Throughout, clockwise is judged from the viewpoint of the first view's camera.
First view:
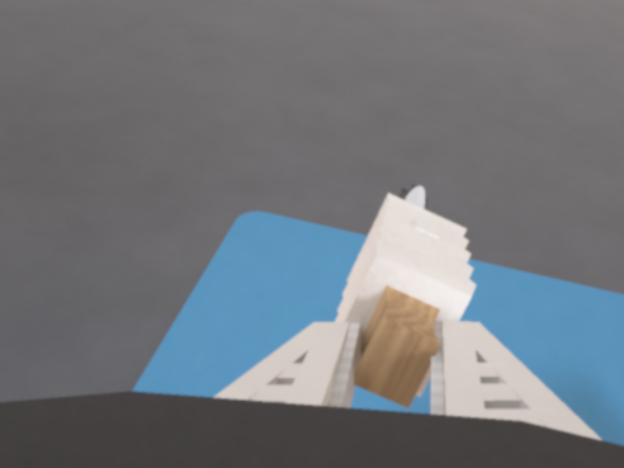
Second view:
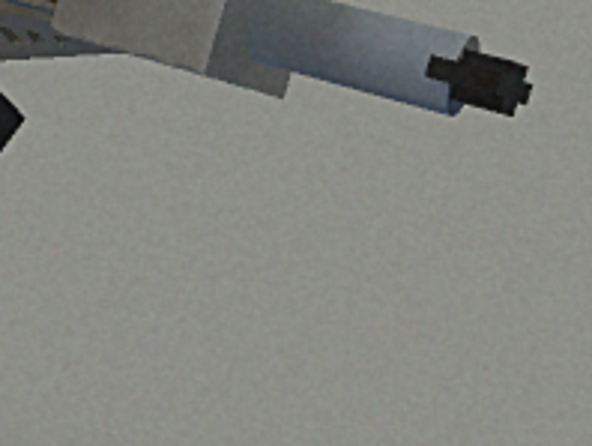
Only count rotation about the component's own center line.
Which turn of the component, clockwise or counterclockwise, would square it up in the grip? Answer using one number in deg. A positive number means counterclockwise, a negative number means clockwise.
25

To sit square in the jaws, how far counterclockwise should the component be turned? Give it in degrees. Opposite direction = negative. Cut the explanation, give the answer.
25
